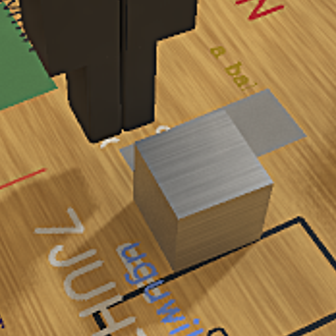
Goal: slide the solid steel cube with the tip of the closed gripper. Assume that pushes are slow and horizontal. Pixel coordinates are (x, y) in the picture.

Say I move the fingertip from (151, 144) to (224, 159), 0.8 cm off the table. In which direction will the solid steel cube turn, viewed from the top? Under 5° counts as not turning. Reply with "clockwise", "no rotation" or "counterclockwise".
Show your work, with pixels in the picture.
In the picture, it goes mostly right.
The center of mass is at (198, 191). Projected to the push's height, it's at (197, 205).
The push's line passes above the center of mass.
Pushing right, above the center of mass, turns it clockwise.
Answer: clockwise
